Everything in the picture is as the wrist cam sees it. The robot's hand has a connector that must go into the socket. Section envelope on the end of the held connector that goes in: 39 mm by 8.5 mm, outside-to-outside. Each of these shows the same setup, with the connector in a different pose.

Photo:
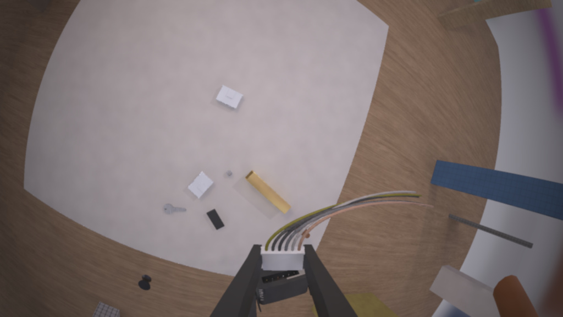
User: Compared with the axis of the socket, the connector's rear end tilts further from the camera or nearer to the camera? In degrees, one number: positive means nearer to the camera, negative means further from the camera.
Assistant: 0
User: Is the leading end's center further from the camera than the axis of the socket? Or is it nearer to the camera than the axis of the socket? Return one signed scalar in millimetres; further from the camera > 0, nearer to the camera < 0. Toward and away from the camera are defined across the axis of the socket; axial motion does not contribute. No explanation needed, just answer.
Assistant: 1.5
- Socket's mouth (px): (280, 275)
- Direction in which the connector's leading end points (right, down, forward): [0.01, 0.92, 0.40]
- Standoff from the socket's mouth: 13.7 mm

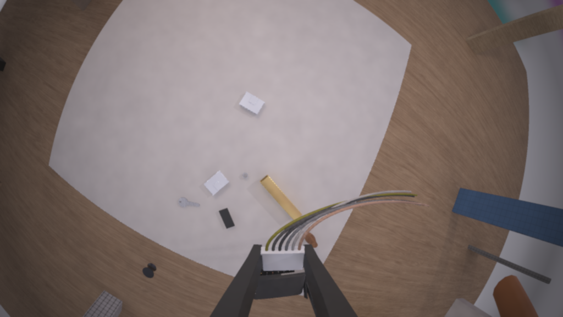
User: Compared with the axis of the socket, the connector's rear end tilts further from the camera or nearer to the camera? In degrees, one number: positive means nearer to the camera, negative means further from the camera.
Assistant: 5
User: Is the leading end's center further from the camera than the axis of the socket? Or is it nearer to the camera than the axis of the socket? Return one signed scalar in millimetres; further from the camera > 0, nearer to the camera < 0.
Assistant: -3.3
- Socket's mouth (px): (275, 271)
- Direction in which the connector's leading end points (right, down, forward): [0.00, 0.92, 0.39]
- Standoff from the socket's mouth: 10.5 mm

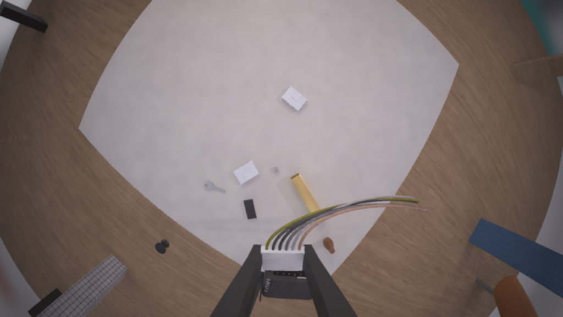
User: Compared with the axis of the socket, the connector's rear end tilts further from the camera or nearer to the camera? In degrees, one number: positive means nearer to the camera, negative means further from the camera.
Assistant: 2
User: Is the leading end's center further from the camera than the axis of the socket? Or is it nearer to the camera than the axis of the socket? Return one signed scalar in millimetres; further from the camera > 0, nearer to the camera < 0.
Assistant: -2.8
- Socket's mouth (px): (292, 273)
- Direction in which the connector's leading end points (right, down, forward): [-0.02, 0.93, 0.36]
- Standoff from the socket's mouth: 8.3 mm

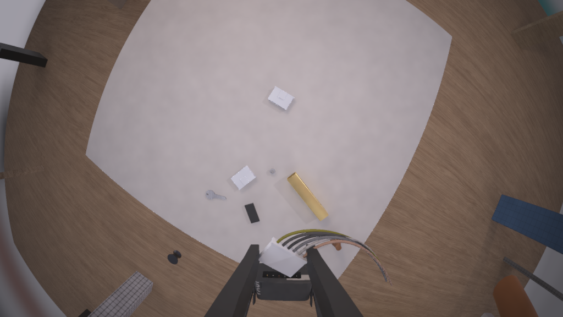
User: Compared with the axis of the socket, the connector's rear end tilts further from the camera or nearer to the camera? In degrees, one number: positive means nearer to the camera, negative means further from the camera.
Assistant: -4
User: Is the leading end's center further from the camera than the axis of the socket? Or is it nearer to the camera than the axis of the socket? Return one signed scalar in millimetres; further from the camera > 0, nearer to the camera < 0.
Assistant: 1.4
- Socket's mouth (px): (281, 275)
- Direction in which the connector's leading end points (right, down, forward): [-0.56, 0.79, 0.23]
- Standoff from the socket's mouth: 12.7 mm

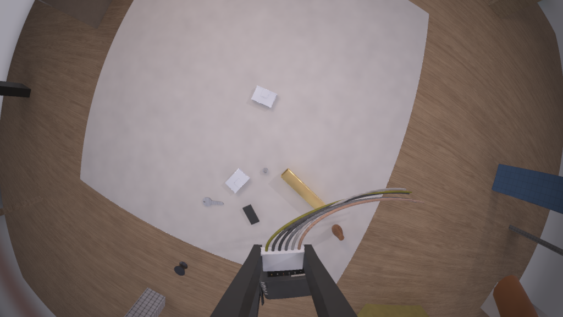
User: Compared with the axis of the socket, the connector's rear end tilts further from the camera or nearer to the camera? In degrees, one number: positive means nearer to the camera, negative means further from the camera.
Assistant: 2
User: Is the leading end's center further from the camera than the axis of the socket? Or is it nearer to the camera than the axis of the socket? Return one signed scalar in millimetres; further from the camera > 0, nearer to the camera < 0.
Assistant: 1.4
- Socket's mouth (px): (286, 272)
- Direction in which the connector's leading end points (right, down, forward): [0.00, 0.92, 0.39]
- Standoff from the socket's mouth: 7.8 mm

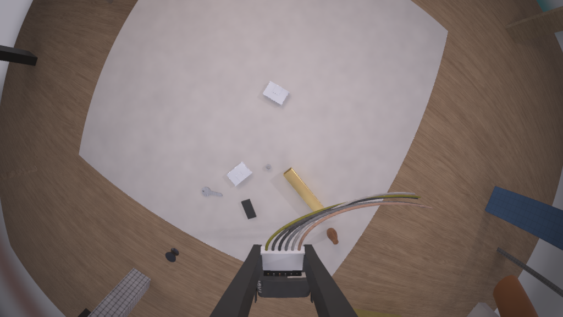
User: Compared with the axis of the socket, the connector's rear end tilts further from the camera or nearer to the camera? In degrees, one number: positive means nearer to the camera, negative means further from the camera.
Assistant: 0
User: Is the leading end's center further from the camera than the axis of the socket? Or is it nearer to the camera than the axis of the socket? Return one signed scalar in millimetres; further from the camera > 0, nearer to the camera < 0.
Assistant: 0.0
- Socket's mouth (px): (282, 273)
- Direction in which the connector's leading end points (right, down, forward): [0.00, 0.92, 0.39]
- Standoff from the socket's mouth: 10.3 mm

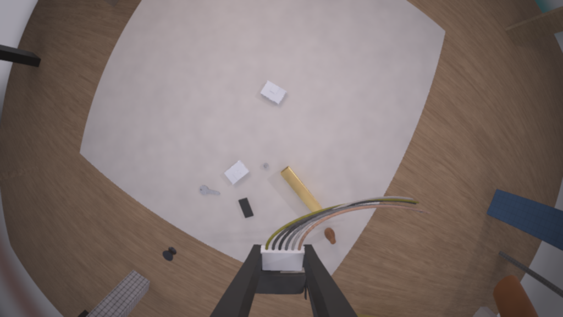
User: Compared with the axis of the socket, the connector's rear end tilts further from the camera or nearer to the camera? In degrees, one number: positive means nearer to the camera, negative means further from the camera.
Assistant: -1
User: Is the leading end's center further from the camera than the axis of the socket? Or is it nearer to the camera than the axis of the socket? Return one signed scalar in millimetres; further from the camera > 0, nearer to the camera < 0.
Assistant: -2.3
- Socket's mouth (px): (275, 267)
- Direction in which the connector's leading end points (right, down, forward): [-0.03, 0.93, 0.36]
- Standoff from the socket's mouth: 3.2 mm

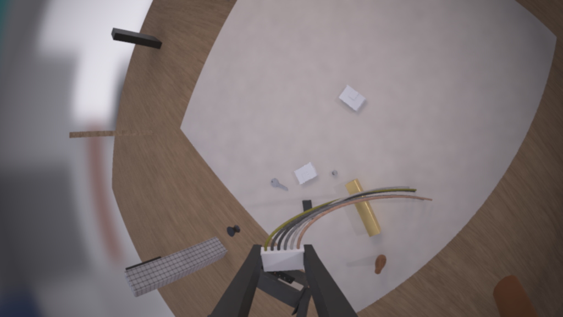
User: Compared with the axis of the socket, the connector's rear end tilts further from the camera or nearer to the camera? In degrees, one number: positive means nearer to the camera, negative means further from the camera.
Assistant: -1
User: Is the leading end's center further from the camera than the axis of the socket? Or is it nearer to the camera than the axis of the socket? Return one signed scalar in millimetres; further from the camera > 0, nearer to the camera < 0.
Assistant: -1.5
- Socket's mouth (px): (277, 273)
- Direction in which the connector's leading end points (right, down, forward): [0.06, 0.93, 0.35]
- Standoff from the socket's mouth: 11.4 mm
